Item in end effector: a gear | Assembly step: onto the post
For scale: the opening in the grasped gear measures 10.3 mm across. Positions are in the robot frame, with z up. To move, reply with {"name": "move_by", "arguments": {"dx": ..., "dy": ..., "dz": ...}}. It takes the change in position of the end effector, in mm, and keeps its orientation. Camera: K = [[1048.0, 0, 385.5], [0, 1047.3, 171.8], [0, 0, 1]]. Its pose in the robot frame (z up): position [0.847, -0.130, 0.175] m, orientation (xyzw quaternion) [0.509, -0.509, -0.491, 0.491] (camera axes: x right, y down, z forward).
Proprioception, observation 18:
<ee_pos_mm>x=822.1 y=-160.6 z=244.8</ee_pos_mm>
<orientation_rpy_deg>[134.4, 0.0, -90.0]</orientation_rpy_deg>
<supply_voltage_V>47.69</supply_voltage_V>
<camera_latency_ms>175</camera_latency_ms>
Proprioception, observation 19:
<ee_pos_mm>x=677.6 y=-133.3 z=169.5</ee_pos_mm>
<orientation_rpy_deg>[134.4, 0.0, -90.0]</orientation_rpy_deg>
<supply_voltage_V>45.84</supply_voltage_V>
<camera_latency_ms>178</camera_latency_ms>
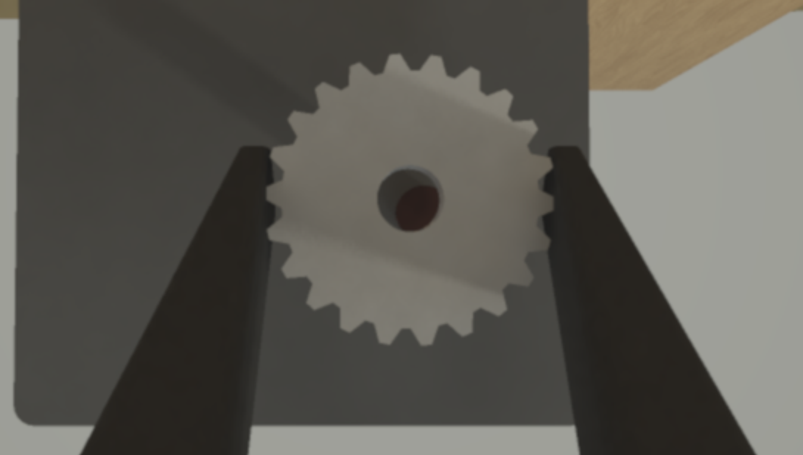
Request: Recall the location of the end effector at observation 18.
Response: x=822.1 y=-160.6 z=244.8
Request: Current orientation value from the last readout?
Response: [134.4, 0.0, -90.0]
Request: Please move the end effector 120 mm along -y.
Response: {"name": "move_by", "arguments": {"dx": 0.0, "dy": -120.0, "dz": 0.0}}
